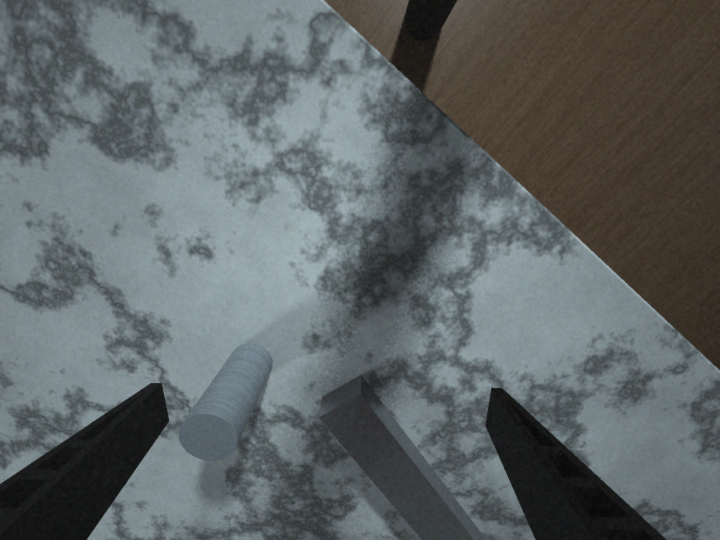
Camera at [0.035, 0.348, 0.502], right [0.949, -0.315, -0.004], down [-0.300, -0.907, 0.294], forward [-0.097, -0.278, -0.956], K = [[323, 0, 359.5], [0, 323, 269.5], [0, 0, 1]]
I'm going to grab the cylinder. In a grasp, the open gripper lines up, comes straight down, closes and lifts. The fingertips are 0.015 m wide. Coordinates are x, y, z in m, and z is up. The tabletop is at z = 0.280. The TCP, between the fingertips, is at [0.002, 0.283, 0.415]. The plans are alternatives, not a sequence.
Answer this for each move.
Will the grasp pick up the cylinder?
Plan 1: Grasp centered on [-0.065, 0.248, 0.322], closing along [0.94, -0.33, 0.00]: No.
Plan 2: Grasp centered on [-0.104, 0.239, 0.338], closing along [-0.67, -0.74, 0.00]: Yes.
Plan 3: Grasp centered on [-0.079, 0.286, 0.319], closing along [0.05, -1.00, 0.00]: No.
